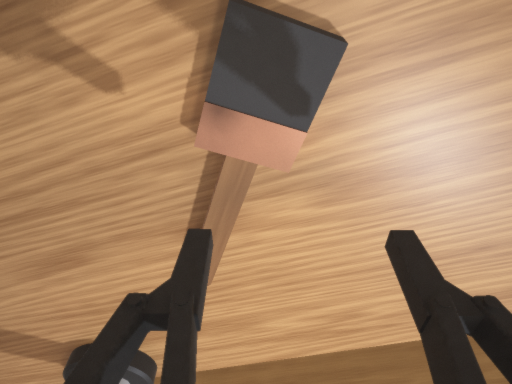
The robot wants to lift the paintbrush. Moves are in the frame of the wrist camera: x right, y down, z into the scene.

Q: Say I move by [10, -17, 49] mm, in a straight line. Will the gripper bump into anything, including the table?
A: No

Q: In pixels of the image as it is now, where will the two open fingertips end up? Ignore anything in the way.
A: [241, 194] and [370, 195]

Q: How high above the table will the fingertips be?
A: 20 mm

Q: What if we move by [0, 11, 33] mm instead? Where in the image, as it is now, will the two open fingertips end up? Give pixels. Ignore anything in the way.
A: [220, 250] and [361, 251]

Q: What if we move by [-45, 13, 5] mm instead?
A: [109, 266] and [277, 267]

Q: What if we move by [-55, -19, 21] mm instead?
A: [103, 192] and [253, 192]

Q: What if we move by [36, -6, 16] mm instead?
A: [294, 221] and [451, 221]

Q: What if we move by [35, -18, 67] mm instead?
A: [282, 193] and [400, 193]

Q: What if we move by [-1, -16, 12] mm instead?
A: [212, 197] and [373, 198]

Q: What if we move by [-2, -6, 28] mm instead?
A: [214, 217] and [359, 218]

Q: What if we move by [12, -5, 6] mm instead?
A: [242, 224] and [409, 225]
